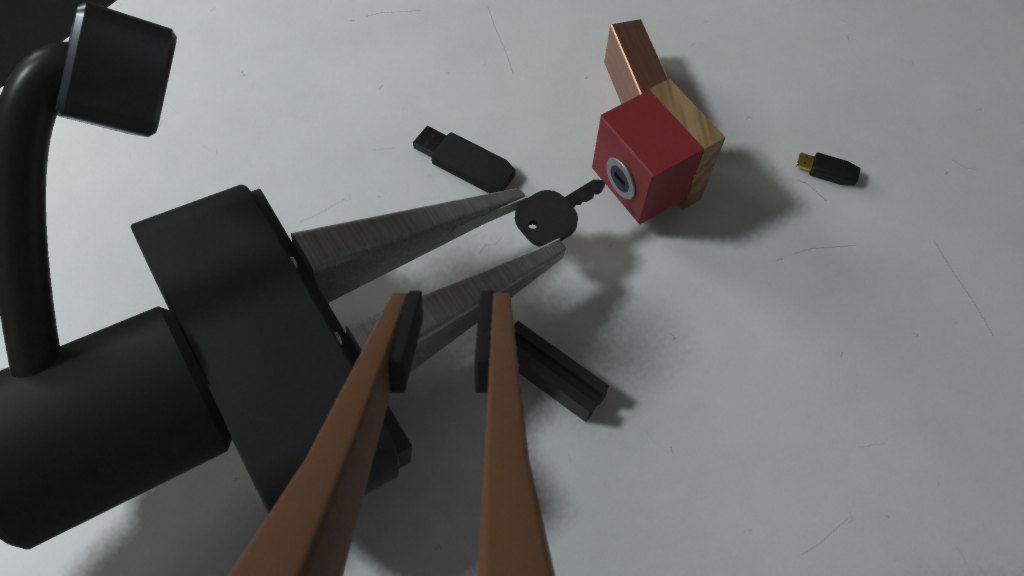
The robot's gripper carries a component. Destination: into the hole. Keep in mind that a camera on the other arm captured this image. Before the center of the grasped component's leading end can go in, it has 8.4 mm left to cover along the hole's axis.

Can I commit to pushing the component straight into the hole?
No. Tilt the component's back end 2.9° toward the top of the picture, pivoting on its leading end. Shift the component 1.7 mm toward the bottom of the picture and 2.3 mm to the far side. Then guide it straight in.
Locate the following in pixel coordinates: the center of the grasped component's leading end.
(603, 183)
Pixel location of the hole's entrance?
(619, 179)
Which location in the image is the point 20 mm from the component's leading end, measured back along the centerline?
(565, 206)
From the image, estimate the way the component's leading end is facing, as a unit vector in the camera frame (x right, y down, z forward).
[0.81, -0.51, 0.28]
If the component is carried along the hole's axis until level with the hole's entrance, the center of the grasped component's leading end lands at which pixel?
(619, 174)
